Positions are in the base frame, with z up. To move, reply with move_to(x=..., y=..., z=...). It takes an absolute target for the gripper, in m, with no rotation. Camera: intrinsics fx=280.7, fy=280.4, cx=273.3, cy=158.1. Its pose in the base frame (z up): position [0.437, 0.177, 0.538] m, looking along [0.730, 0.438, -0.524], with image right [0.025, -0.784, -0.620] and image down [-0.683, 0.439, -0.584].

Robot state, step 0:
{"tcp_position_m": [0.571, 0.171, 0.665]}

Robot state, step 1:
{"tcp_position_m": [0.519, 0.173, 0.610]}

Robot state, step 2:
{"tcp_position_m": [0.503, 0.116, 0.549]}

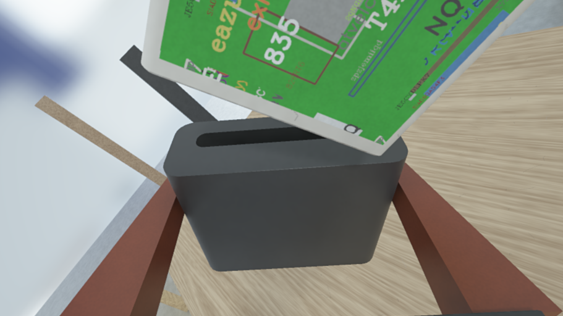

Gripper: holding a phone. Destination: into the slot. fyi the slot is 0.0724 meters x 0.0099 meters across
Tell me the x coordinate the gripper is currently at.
0.503 m
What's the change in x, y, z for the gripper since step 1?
[-0.016, -0.057, -0.061]
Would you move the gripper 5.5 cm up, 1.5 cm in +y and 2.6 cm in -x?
move_to(x=0.477, y=0.131, z=0.604)
